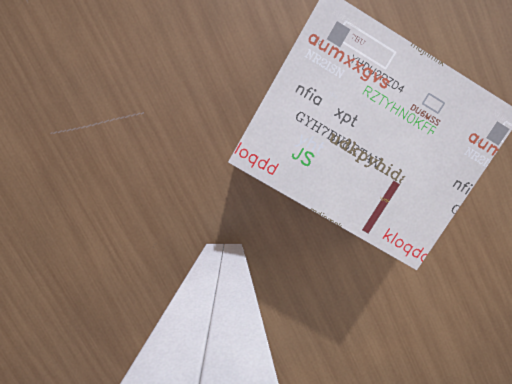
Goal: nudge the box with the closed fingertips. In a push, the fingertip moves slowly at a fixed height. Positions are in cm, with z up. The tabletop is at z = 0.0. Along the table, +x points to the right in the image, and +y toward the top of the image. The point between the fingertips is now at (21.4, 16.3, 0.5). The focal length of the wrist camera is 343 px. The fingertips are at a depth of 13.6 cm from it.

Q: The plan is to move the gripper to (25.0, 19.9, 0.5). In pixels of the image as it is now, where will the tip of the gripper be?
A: (318, 159)

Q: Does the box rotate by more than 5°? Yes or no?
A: No
